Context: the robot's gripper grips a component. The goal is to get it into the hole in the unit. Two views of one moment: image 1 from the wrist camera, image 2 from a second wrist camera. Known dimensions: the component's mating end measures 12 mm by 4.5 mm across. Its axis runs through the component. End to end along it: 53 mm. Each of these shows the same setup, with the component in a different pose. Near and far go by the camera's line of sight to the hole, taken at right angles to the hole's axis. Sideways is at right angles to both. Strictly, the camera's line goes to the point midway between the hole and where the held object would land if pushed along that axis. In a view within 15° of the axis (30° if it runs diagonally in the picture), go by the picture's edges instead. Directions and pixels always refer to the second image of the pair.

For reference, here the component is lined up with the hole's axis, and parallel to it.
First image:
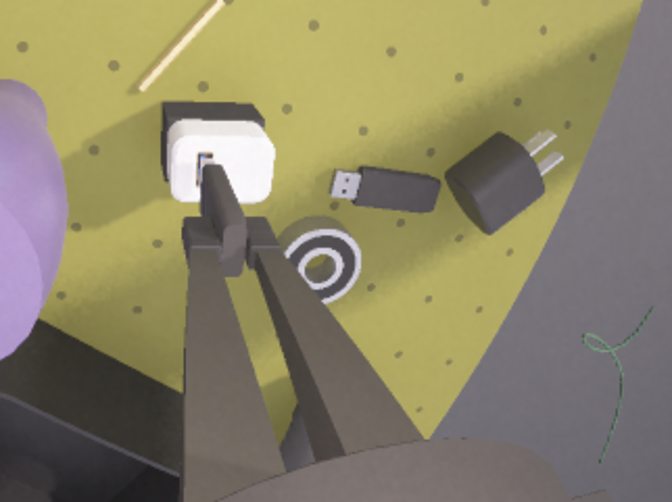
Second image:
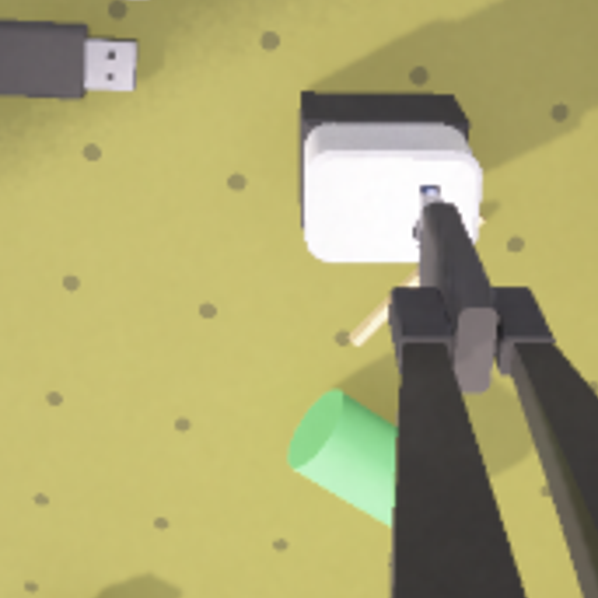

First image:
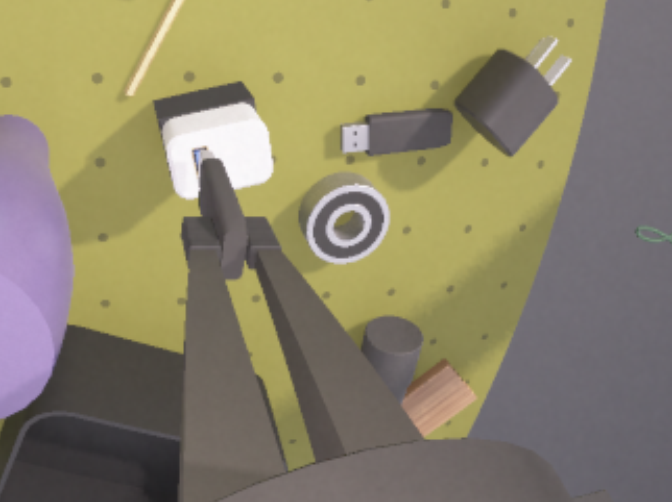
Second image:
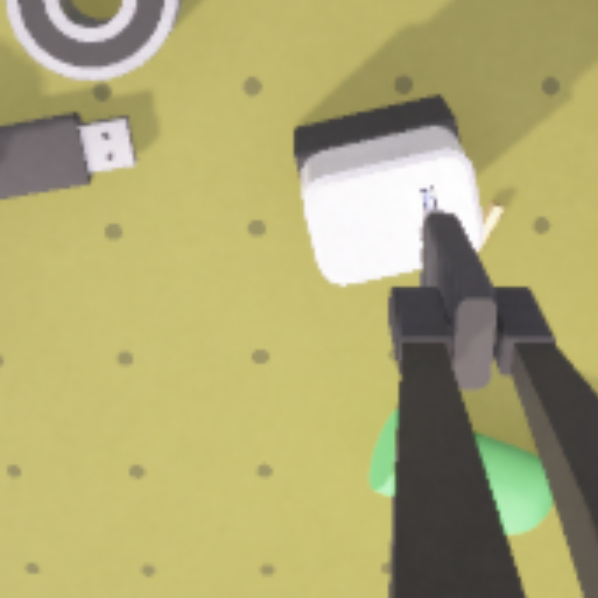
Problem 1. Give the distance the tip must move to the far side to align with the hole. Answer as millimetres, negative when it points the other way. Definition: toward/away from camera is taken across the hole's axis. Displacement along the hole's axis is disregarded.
-2.0
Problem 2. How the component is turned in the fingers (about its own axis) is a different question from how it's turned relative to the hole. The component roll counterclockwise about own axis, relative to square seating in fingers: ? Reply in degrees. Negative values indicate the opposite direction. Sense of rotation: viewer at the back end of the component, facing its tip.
0
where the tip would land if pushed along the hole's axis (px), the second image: (428, 225)
